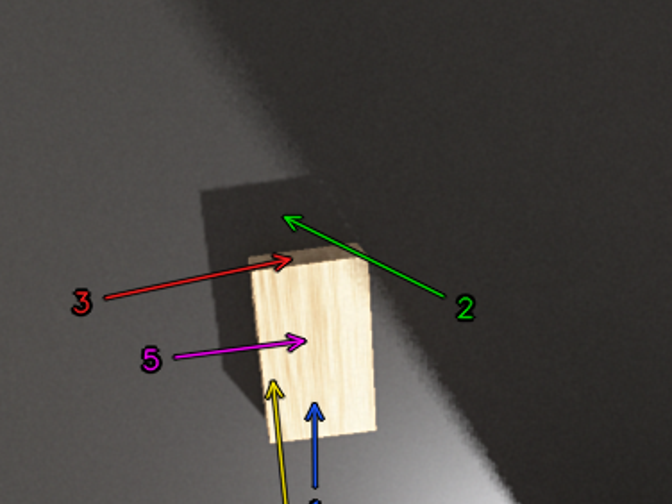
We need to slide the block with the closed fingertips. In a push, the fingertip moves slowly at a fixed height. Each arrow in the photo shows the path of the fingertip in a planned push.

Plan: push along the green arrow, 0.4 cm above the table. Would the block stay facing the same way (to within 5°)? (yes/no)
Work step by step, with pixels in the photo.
The push goes from (443, 296) to (285, 217).
In the photo, it goes mostly left.
The center of mass is at (312, 344). Projected to the push's height, it's at (310, 339).
The push's line passes above the center of mass.
Pushing left, above the center of mass, turns it counterclockwise.
Answer: no
